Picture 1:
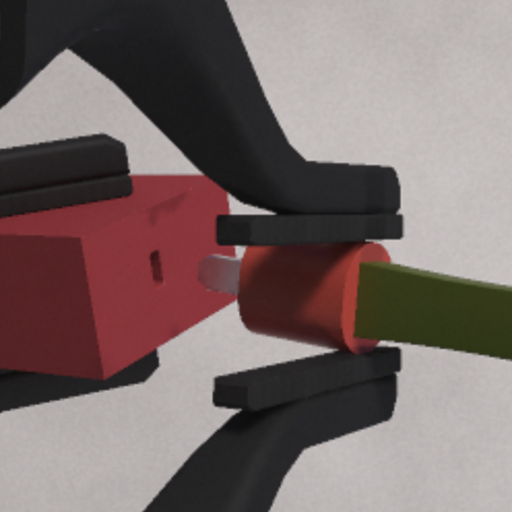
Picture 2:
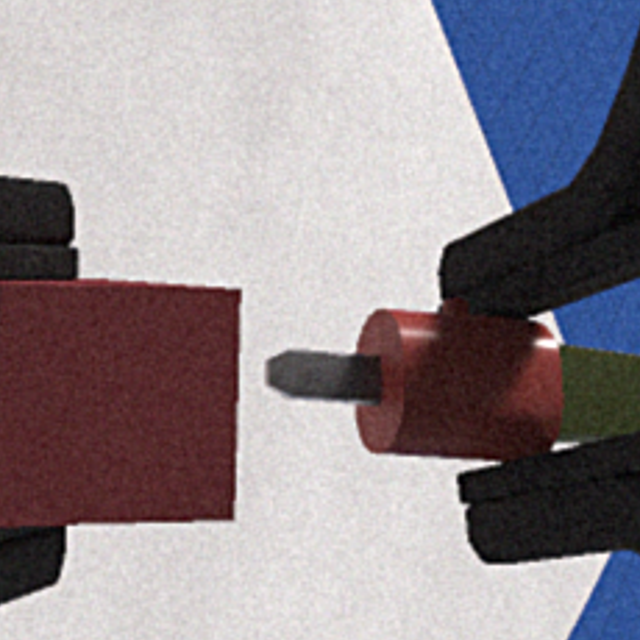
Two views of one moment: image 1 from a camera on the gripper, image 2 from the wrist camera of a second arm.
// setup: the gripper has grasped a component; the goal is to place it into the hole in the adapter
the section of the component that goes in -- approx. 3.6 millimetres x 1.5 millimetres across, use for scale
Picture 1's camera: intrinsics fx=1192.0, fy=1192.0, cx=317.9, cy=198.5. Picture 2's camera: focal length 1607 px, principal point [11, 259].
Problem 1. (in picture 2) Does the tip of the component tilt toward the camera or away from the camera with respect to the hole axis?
away
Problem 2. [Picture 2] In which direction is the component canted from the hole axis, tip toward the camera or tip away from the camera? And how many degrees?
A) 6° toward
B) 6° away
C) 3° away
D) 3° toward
B
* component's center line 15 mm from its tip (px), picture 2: [462, 387]
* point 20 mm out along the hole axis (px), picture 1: [321, 277]
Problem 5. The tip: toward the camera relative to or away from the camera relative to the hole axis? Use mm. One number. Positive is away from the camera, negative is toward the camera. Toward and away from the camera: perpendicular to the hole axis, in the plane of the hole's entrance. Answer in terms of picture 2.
-1
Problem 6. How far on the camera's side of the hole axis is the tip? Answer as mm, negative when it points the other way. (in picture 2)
+1
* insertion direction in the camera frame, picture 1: [-0.87, -0.01, 0.50]
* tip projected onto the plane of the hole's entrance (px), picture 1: [149, 267]
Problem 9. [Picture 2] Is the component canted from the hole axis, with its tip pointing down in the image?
no
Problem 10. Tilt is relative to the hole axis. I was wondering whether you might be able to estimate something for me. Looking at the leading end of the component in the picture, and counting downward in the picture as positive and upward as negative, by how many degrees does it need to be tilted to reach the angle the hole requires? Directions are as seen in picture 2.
+4°
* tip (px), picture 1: [200, 270]
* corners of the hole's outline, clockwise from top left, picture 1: [150, 254], [159, 249], [165, 283], [155, 288]
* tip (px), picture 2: [266, 372]
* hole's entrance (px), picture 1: [157, 269]
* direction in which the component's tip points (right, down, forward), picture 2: [-0.98, -0.08, -0.19]
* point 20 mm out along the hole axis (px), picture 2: [424, 380]
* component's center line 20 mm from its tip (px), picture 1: [364, 297]
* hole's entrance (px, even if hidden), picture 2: [173, 379]
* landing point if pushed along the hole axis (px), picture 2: [180, 372]
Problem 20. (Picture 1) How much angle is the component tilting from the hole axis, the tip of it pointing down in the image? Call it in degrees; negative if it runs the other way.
-5
